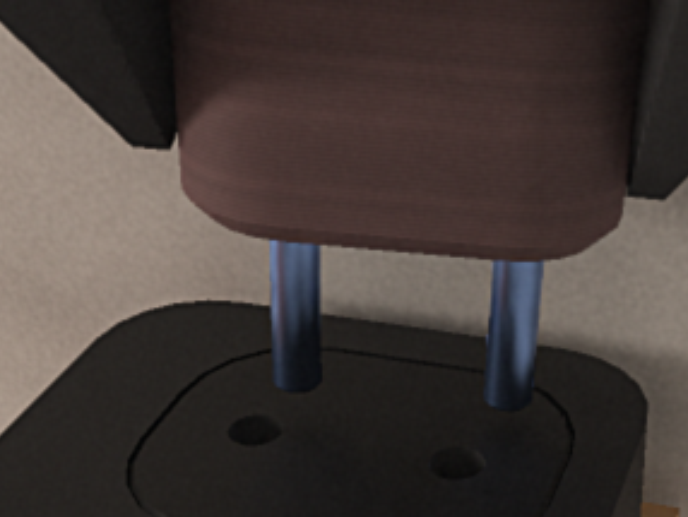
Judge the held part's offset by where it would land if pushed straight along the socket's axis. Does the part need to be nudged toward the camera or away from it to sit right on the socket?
Toward it
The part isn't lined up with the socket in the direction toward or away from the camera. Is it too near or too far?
Too far
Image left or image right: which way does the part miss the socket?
Image right
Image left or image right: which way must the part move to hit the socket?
Image left
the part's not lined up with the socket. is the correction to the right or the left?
to the left
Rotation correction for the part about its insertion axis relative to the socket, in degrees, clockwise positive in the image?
+13.3
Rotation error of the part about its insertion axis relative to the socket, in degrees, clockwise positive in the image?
-13.3
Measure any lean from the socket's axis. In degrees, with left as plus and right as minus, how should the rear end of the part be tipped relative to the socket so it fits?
+5.2°
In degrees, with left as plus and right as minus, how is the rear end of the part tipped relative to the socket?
-5.2°
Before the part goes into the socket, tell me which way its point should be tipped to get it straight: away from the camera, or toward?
Away
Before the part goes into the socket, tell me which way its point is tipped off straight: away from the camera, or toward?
Toward
